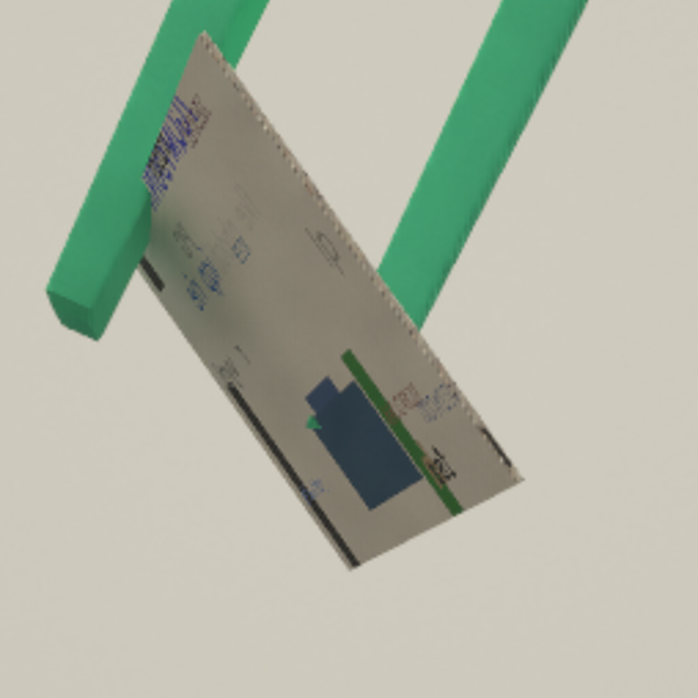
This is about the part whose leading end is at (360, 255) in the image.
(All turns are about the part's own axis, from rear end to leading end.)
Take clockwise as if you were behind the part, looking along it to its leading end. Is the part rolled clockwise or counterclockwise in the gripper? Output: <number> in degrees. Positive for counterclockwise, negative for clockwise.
+29
